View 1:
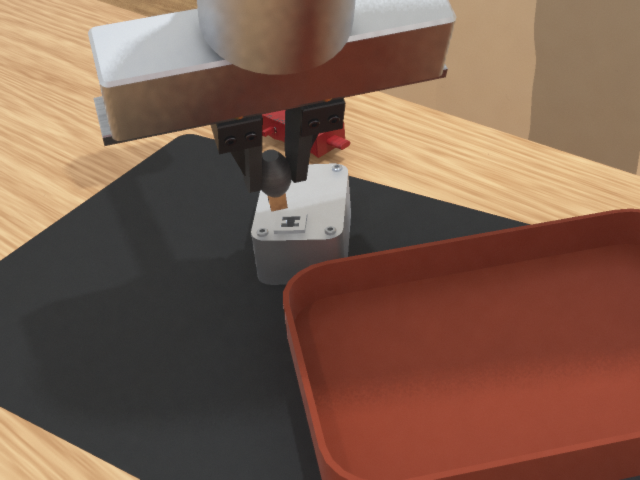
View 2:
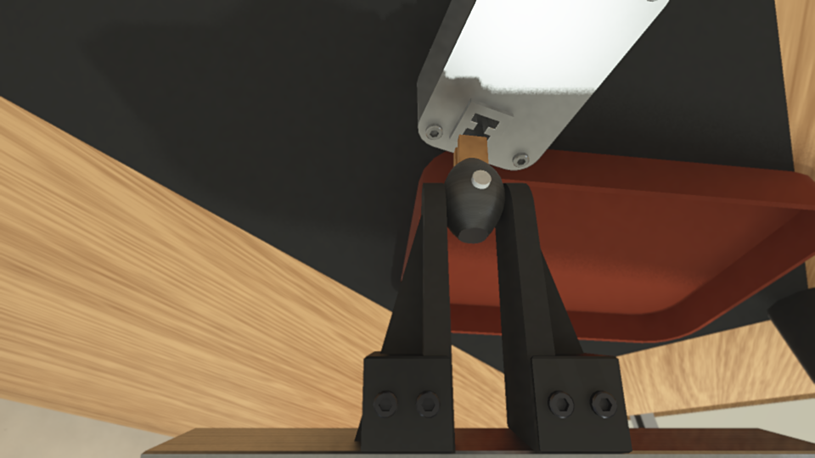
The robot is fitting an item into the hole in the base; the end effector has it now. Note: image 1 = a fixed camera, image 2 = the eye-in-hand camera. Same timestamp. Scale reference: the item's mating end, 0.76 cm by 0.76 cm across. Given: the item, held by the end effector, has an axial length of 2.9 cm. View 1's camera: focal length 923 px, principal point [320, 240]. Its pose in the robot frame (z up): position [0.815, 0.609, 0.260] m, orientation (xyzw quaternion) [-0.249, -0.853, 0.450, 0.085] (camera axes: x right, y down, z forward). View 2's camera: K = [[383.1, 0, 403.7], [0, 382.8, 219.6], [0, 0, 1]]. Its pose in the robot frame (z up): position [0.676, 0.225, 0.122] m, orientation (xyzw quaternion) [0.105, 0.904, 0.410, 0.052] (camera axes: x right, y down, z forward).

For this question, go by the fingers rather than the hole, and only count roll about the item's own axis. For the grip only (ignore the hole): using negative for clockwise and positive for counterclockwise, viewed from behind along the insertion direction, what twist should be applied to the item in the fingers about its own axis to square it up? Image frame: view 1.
5°
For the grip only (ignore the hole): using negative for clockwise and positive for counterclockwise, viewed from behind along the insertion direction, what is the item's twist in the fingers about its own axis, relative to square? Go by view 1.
-5°
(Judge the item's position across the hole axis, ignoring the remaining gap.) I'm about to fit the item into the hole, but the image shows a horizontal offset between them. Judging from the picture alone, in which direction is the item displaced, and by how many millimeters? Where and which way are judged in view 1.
Left, 4.7 mm.
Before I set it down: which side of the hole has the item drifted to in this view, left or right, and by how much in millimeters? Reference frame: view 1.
Left, 4.7 millimeters
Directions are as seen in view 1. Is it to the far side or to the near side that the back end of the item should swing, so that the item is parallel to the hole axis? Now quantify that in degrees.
far side, 10°
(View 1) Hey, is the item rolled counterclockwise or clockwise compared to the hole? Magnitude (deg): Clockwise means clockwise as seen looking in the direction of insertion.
counterclockwise, 16°
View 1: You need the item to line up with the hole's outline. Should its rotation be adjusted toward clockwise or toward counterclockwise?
It should be adjusted toward clockwise.
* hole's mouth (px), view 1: [290, 221]
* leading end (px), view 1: [278, 204]
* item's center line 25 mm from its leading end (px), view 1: [271, 162]
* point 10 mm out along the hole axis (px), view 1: [288, 203]
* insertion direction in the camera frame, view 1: [0.08, 0.81, 0.58]
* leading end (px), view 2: [469, 144]
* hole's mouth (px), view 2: [480, 128]
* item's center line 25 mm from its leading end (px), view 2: [472, 222]
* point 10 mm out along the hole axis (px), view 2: [485, 150]
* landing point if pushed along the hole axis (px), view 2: [466, 124]
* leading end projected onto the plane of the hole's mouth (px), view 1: [280, 222]
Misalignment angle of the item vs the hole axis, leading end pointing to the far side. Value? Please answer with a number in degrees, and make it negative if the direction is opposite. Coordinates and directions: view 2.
-9
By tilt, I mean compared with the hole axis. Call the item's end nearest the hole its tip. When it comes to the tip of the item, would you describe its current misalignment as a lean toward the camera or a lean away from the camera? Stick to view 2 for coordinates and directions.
Toward
